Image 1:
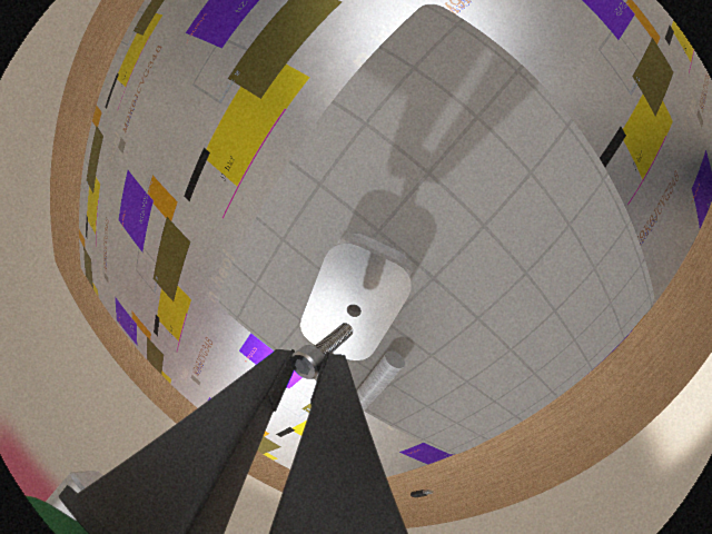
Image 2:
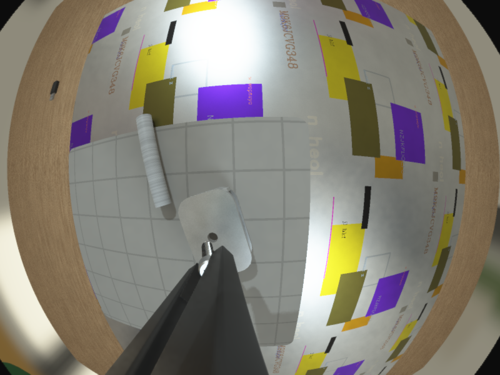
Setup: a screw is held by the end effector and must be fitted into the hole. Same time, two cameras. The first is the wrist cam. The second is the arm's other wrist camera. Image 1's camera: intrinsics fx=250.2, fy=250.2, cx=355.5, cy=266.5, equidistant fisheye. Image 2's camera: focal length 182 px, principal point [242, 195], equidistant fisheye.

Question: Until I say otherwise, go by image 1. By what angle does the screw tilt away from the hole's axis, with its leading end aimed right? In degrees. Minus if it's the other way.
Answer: +16

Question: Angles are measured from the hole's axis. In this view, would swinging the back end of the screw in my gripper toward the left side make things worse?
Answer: Yes

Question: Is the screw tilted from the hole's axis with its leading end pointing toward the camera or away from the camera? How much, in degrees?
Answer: 5 deg away

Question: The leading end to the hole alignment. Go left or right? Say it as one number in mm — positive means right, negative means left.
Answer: 0.0
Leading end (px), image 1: [346, 329]
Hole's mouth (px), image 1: [353, 310]
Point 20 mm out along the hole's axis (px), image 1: [345, 332]
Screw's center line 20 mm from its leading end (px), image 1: [325, 348]
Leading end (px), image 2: [207, 246]
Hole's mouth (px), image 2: [212, 237]
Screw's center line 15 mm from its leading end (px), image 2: [208, 254]
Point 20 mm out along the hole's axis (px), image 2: [206, 247]
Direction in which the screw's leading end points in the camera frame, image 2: [-0.23, -0.09, 0.97]
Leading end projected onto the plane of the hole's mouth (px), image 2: [212, 237]
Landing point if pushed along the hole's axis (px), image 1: [353, 310]
